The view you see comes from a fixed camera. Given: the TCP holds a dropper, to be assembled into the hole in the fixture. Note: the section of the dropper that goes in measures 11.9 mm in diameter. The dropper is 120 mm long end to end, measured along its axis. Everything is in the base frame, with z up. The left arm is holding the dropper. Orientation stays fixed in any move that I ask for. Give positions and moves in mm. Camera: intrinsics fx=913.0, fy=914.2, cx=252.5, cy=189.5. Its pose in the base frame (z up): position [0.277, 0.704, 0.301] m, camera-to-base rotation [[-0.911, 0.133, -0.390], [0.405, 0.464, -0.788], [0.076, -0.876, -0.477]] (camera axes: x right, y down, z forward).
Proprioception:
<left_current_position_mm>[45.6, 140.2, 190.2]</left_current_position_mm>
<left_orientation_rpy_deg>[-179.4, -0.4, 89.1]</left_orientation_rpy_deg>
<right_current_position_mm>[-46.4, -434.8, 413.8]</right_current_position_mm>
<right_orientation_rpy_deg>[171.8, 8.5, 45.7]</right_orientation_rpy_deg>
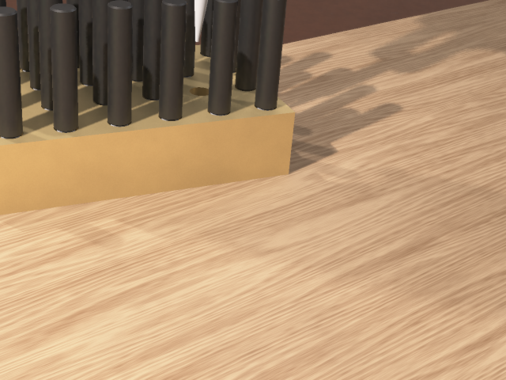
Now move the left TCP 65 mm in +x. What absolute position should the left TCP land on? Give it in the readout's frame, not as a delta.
[110.6, 140.2, 190.2]

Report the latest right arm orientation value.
[171.8, 8.5, 45.7]
